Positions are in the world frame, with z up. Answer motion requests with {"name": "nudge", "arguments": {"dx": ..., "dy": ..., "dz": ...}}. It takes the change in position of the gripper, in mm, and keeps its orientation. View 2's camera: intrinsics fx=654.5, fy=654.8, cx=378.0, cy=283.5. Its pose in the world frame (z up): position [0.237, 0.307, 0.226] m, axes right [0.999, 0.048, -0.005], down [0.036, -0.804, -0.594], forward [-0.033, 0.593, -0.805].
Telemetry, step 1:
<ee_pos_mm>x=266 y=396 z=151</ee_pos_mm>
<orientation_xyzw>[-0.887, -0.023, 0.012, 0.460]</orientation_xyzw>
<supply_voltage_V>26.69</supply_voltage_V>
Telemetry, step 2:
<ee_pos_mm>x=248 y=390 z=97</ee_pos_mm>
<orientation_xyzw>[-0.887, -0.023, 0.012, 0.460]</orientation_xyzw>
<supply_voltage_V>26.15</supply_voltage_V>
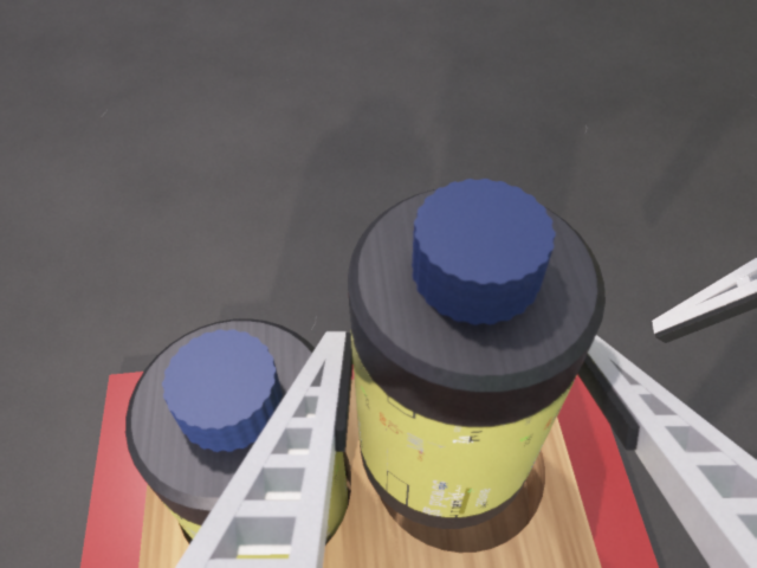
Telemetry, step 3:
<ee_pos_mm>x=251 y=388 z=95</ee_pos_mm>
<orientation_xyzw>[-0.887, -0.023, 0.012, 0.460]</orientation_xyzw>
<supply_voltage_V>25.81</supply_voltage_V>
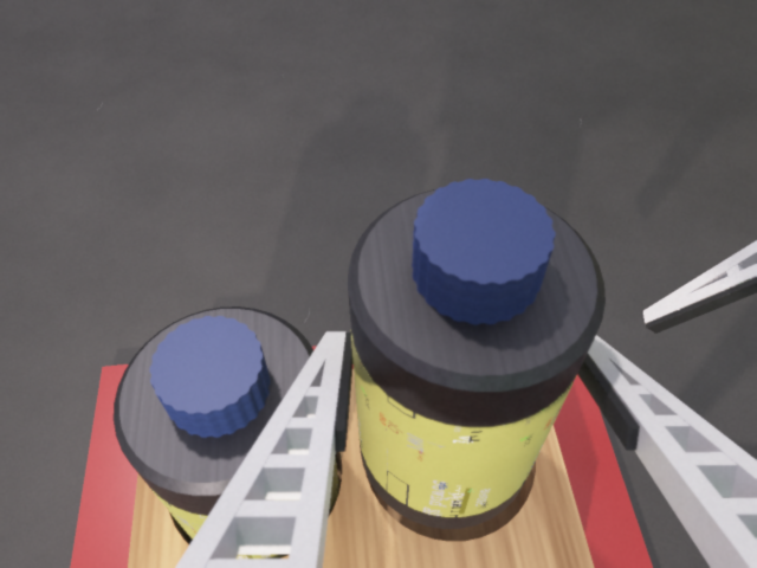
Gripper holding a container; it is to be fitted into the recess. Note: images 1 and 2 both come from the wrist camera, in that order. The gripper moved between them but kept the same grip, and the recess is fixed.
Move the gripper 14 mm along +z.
{"name": "nudge", "arguments": {"dx": 0, "dy": 0, "dz": 14}}

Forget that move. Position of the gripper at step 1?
x=266 y=396 z=151

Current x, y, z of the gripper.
x=251 y=388 z=95
